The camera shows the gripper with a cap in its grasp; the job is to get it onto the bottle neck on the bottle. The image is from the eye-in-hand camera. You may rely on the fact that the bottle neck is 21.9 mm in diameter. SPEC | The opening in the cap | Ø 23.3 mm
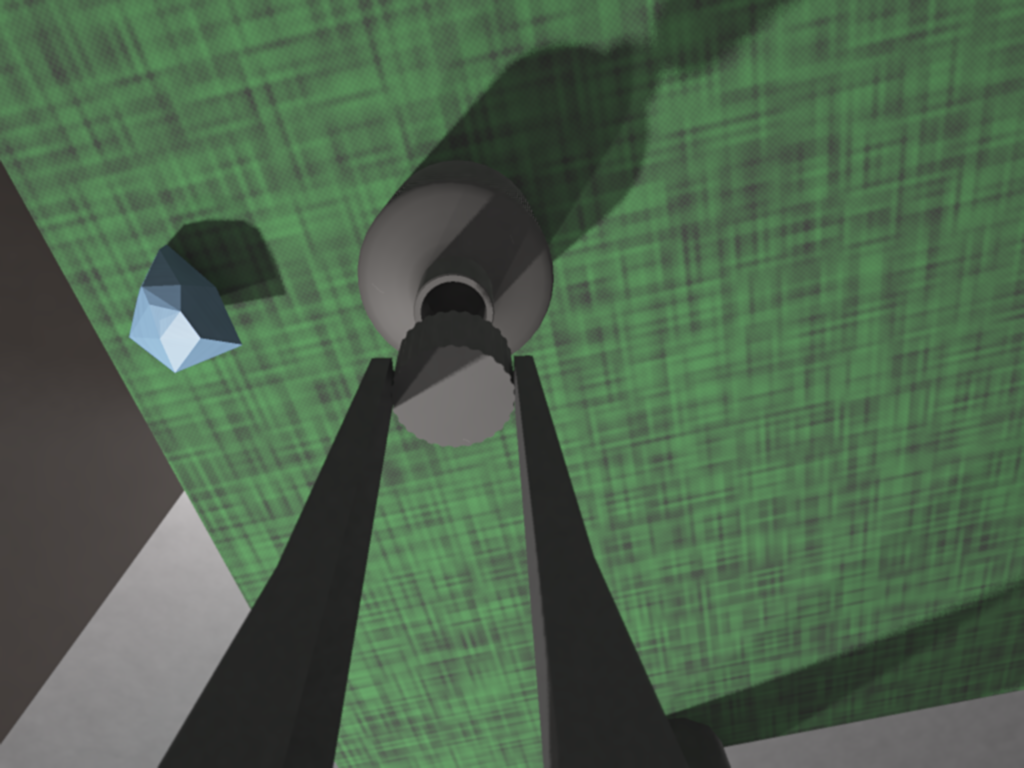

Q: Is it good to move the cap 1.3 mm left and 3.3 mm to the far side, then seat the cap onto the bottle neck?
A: No. That move goes the wrong way. Swing the cap's back end 8° to the near side, pivoting on its leading end. Move the cap 1.3 mm left and 3.3 mm to the near side. Then slide it straight on.
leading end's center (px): (455, 361)
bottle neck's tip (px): (453, 313)
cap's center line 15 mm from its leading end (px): (453, 398)
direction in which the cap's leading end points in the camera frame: [-0.05, -0.56, 0.83]
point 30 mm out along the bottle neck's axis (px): (450, 356)
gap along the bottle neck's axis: 24.8 mm
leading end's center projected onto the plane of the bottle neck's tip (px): (457, 325)
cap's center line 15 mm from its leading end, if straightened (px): (453, 389)
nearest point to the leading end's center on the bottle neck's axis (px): (450, 348)
